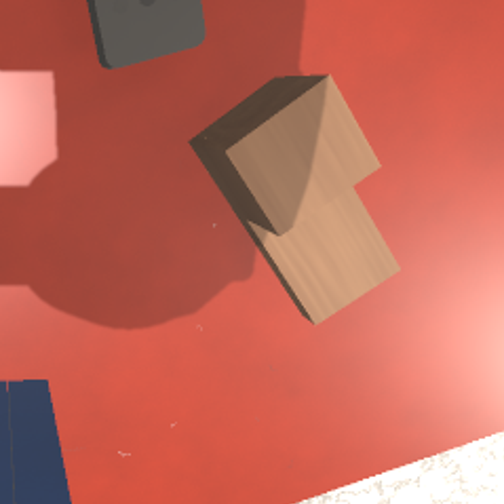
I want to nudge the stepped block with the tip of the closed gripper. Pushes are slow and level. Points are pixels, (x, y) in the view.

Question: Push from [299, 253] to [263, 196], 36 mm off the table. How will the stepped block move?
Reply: It slides, and turns clockwise by about 25° (seen from above).
